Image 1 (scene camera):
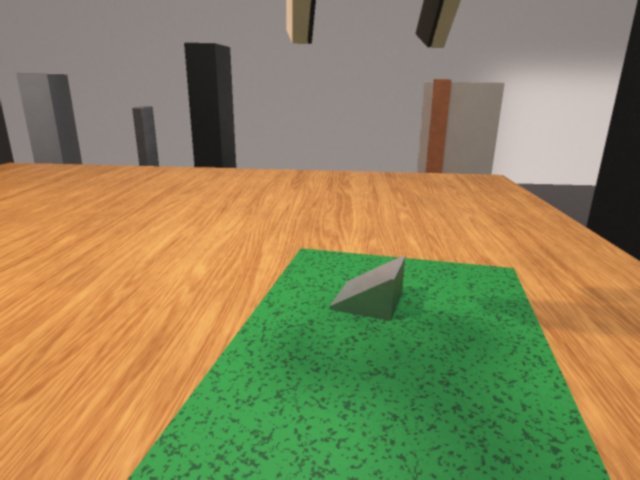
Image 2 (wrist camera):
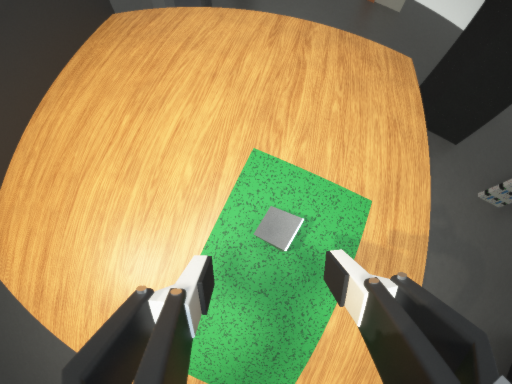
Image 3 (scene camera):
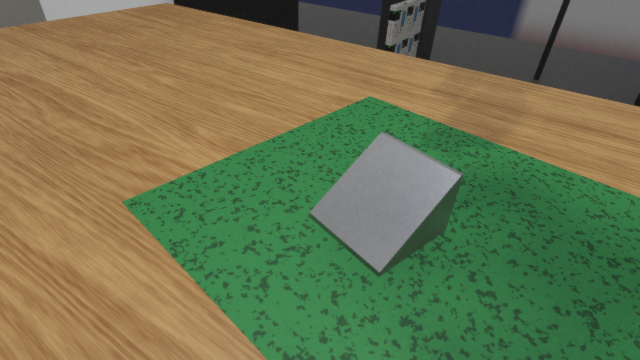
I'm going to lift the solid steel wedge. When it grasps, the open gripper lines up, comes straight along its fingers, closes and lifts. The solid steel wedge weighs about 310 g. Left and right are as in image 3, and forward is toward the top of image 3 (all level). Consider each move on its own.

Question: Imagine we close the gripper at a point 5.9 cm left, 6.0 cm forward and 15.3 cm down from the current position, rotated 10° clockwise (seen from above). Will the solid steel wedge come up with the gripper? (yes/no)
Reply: no

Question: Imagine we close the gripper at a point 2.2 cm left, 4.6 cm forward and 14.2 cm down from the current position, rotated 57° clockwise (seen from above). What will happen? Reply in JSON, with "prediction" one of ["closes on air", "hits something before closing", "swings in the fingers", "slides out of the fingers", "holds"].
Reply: {"prediction": "closes on air"}

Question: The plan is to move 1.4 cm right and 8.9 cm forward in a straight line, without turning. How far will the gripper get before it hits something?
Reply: All the way

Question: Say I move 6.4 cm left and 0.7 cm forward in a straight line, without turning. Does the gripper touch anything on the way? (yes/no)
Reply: no

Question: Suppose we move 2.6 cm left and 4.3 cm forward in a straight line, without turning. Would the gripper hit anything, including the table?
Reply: No.
